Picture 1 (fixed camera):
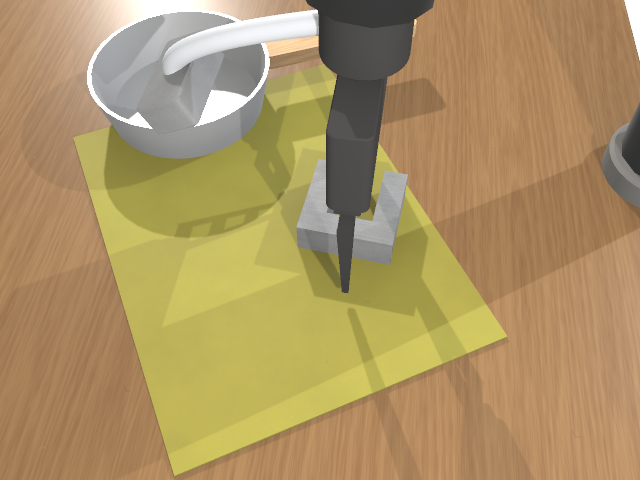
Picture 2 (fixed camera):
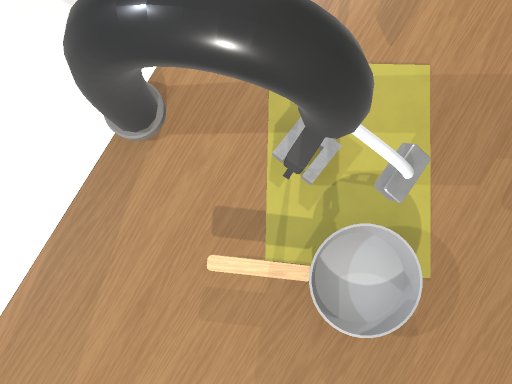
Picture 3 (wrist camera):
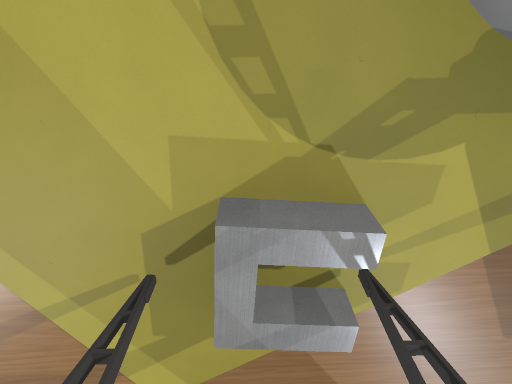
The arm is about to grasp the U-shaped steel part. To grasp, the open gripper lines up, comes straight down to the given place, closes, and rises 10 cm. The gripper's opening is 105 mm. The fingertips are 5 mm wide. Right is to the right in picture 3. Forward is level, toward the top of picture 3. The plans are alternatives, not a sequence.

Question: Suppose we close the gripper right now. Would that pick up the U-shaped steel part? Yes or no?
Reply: Yes

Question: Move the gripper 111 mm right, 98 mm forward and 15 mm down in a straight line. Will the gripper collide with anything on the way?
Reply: Yes

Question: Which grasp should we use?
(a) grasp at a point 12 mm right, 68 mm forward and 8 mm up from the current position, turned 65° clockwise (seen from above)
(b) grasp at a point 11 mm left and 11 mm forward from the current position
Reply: (b)
